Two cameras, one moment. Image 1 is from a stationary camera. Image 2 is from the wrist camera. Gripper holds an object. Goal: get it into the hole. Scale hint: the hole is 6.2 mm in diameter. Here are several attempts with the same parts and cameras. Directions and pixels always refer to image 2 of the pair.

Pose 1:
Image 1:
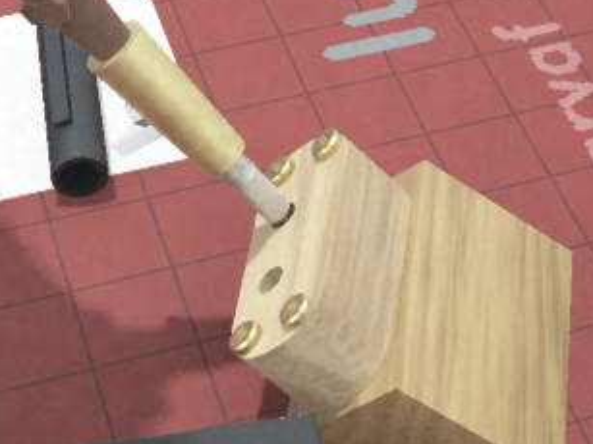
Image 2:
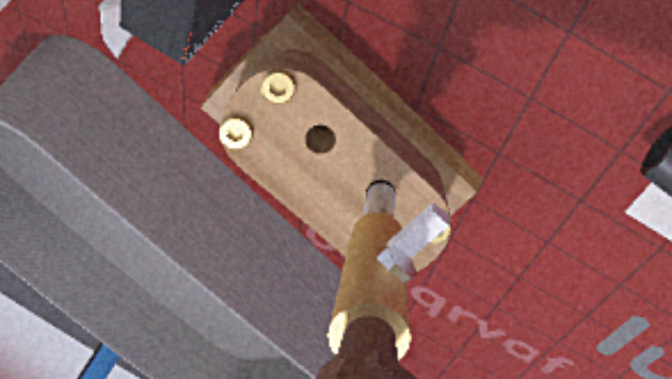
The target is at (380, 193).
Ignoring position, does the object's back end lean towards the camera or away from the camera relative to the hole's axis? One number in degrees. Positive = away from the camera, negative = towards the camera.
4
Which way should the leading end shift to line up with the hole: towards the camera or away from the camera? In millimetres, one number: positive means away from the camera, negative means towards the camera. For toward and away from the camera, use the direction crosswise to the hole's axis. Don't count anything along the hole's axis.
0.0
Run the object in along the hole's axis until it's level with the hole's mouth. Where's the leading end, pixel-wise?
(380, 193)

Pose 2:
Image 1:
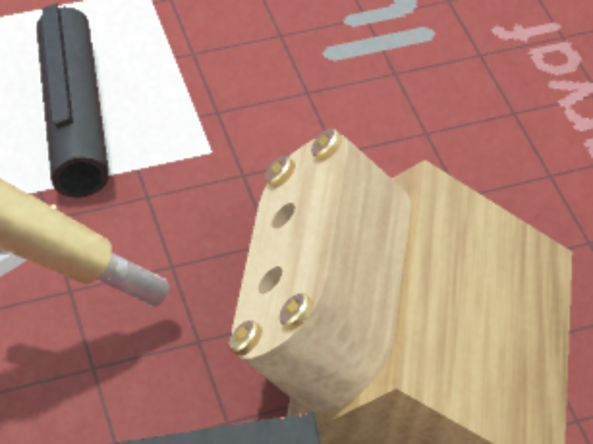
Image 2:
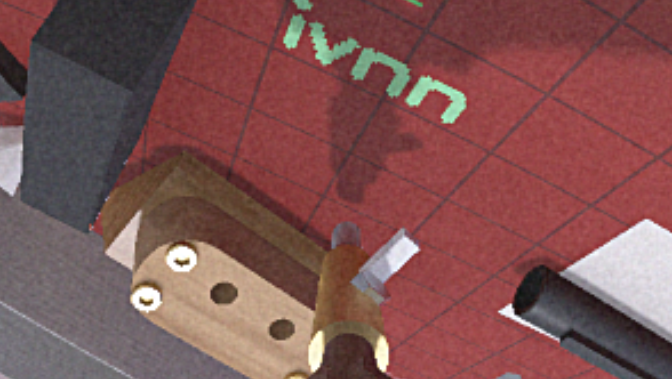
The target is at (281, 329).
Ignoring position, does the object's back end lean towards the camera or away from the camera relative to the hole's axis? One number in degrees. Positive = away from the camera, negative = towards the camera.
-11
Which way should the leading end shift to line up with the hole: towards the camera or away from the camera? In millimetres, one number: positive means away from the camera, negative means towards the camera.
23.5
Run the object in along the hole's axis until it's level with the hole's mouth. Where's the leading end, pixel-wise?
(344, 225)

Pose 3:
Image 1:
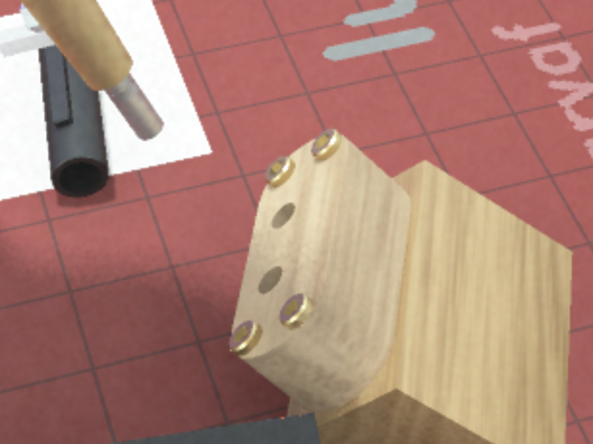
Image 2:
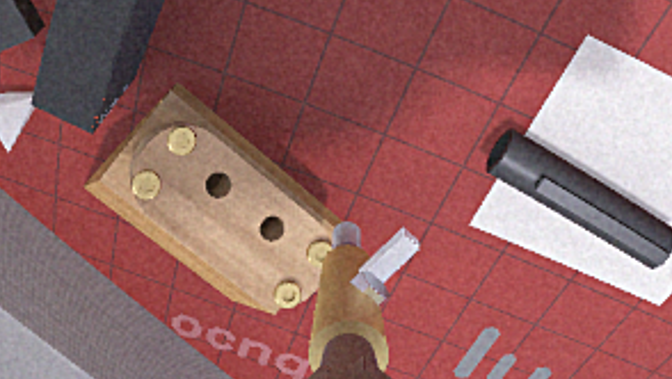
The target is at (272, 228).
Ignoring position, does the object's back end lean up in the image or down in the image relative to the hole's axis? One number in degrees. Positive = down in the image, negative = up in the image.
10
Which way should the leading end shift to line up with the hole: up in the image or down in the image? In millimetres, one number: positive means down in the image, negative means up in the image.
3.1
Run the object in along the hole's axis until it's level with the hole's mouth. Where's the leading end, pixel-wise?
(311, 212)
